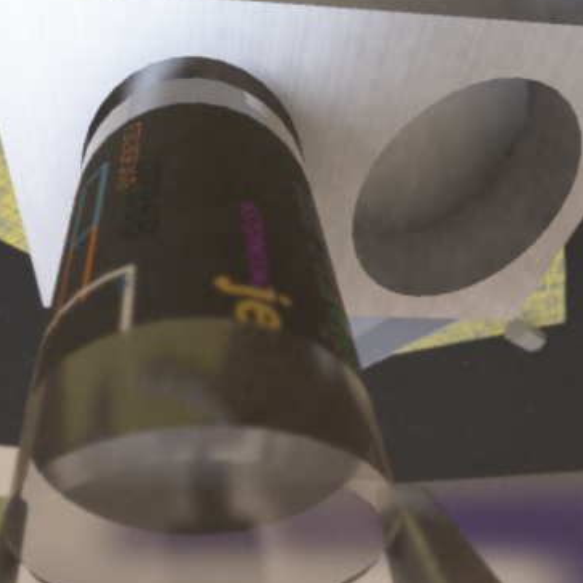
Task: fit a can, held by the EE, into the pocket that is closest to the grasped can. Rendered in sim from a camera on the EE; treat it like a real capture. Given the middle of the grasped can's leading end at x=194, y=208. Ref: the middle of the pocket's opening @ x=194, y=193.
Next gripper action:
It's lined up and straight, so guide it straight in.
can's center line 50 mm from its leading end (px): x=199, y=385
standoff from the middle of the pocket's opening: 6.2 mm
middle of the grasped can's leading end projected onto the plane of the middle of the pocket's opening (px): x=194, y=193
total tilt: 0 deg
